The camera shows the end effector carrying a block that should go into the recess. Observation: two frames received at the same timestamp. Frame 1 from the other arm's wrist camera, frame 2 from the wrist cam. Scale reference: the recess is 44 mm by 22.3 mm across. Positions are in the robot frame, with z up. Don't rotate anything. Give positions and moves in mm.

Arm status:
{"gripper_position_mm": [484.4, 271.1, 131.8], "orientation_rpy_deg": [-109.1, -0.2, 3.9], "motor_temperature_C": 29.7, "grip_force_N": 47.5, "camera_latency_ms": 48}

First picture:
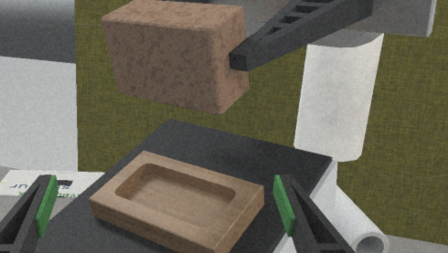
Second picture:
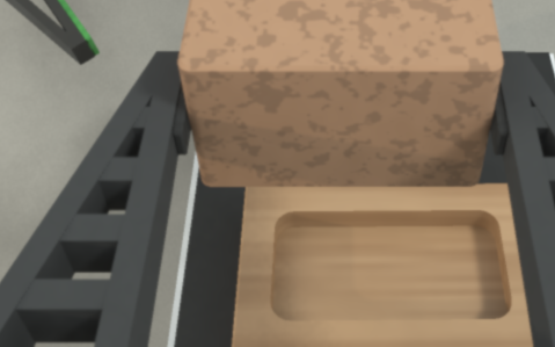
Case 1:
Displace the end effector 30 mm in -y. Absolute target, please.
[484.4, 241.1, 131.8]
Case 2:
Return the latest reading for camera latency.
48 ms
